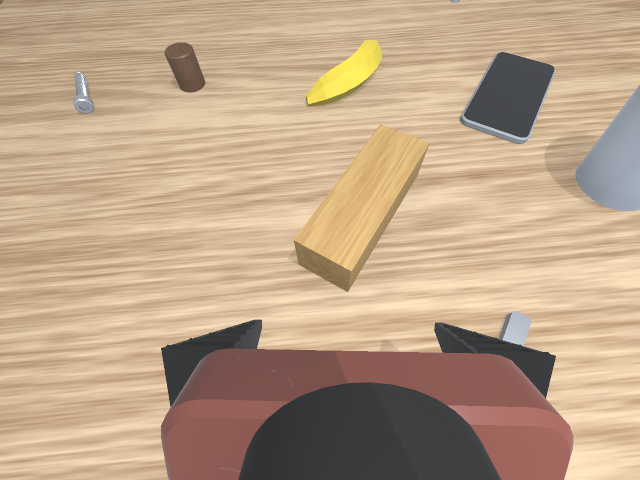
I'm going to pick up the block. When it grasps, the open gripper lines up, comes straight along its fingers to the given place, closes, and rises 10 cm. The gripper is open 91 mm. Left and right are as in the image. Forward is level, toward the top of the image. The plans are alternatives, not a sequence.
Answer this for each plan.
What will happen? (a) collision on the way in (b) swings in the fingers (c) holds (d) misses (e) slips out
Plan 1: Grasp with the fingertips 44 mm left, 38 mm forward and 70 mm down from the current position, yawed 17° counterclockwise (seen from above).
a
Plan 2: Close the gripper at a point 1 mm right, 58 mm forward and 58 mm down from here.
e
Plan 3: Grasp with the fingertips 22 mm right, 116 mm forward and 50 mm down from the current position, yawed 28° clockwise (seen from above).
c
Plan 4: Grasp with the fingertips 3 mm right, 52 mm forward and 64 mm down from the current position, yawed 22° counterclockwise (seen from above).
e
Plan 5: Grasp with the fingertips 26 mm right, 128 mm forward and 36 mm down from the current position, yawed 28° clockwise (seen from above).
c
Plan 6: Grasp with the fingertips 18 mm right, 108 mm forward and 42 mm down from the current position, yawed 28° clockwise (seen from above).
c
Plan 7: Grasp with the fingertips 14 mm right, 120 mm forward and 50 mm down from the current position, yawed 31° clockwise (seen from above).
c
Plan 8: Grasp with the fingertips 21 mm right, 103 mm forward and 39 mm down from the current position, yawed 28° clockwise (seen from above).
c
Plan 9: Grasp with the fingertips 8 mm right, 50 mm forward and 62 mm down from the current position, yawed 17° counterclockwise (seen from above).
e
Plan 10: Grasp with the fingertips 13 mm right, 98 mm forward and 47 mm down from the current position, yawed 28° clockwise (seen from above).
c
